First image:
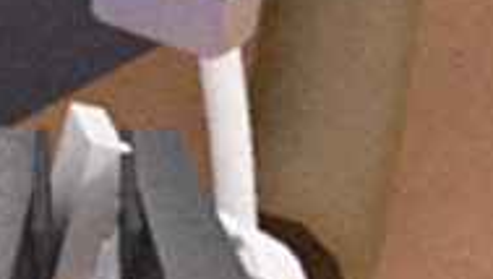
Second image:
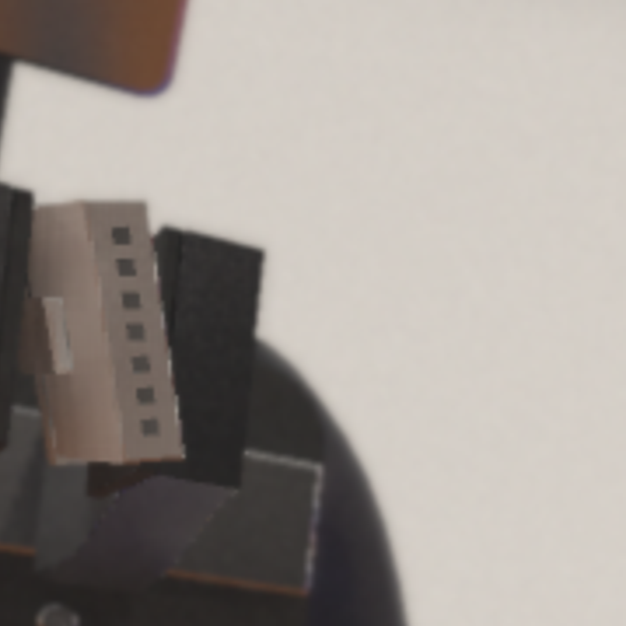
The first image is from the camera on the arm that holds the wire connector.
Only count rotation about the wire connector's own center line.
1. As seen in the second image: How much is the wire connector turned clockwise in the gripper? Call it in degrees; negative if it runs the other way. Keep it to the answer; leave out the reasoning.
-16
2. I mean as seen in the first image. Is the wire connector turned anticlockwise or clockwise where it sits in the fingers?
clockwise
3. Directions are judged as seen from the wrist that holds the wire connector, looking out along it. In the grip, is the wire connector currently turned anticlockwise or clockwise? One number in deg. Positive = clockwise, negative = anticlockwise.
16
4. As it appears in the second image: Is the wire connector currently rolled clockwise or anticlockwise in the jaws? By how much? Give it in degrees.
16 deg anticlockwise
